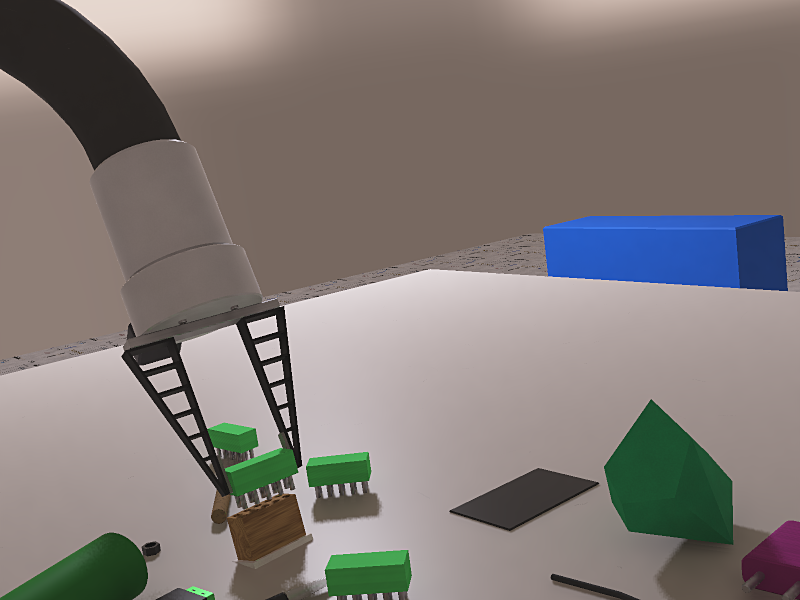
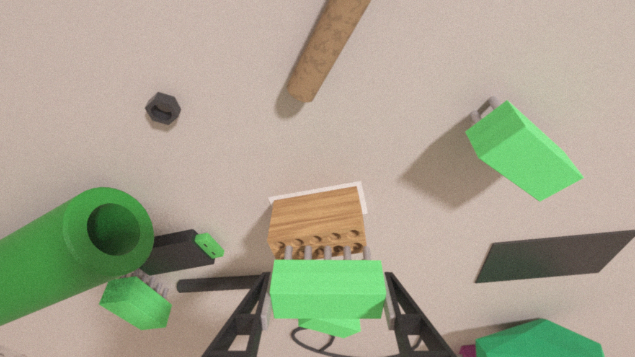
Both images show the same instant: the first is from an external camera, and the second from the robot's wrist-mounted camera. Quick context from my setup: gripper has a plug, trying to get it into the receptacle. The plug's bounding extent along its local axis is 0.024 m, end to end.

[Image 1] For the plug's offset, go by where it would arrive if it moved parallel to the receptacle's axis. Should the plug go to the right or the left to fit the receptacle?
It should go to the left.
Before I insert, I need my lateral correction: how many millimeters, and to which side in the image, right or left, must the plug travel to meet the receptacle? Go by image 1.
4.2 mm, left
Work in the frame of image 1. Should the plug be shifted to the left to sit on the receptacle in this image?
Yes
